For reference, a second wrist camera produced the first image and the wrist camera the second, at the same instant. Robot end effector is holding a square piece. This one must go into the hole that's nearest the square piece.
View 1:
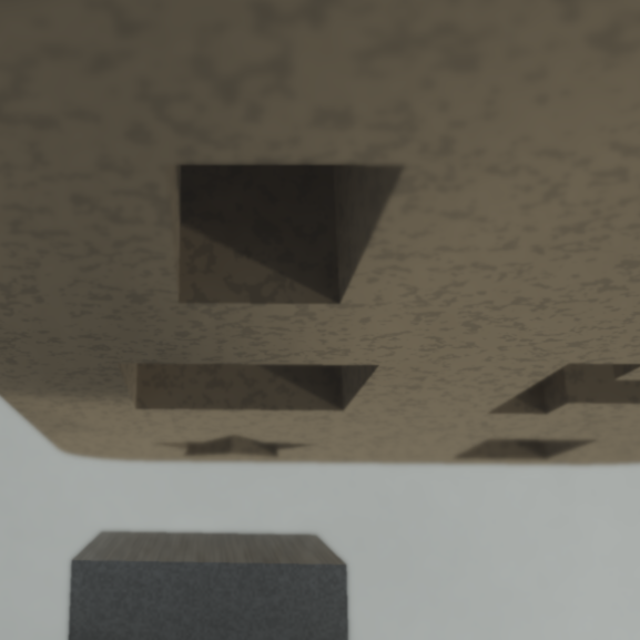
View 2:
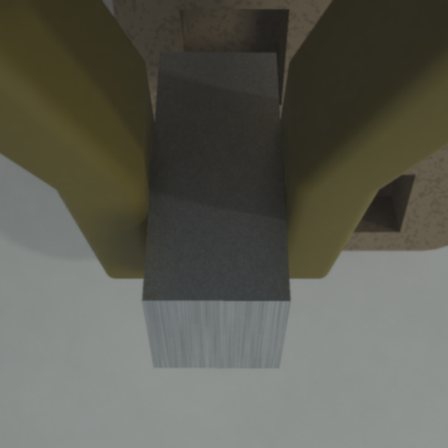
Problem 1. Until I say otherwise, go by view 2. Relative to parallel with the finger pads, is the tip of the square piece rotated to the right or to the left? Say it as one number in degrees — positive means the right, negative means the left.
0

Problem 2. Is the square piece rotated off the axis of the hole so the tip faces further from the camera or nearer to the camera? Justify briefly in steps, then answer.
If it were straight, the square piece would be seen about 33° from end-on
It's seen about 42° from end-on
Its back end leans 42 - 33 = 9° further from the camera, so its tip points nearer to the camera
=> nearer
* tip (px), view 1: (208, 545)
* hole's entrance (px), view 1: (243, 389)
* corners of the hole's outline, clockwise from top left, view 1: (117, 363), (379, 365), (343, 410), (135, 409)
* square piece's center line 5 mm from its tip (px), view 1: (207, 624)
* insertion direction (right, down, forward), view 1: [0.01, -0.93, 0.37]
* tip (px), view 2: (217, 98)
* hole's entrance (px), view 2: (233, 60)
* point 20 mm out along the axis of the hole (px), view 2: (235, 135)
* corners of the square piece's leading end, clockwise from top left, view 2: (159, 52), (276, 52), (269, 138), (166, 138)
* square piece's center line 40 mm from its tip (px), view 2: (216, 329)
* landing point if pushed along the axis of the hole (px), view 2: (217, 60)
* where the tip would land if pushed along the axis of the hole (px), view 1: (209, 389)

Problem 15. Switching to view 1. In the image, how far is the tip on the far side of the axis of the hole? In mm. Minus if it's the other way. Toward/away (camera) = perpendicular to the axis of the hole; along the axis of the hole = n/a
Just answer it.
0.0
